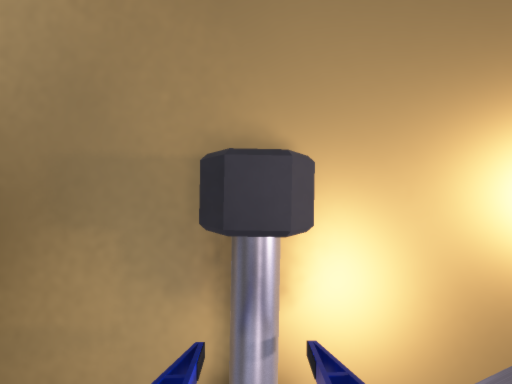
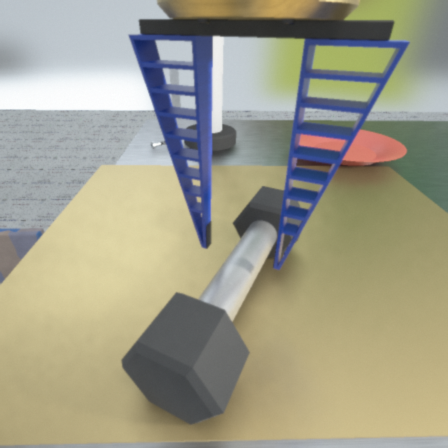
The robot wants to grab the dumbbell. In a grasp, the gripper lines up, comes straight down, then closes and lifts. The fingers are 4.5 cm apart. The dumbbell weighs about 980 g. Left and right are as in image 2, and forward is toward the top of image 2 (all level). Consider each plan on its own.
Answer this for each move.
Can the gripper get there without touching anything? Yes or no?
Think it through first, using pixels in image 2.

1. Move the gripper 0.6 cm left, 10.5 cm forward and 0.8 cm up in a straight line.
Path of the gripper's tip: [240, 255] to [229, 176]
Height above the table: 3.9 cm to 4.8 cm
After 5.3 cm, a finger hits the dumbbell at [266, 210].
Answer: No

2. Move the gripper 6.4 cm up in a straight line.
Path of the gripper's tip: [240, 255] to [246, 162]
Height above the table: 3.9 cm to 10.3 cm
Nothing is in the way.
Answer: Yes

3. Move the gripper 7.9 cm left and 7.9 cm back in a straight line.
Path of the gripper's tip: [240, 255] to [64, 372]
Height above the table: 3.9 cm to 3.9 cm
After 5.1 cm, a finger hits the dumbbell at [213, 306].
Answer: No
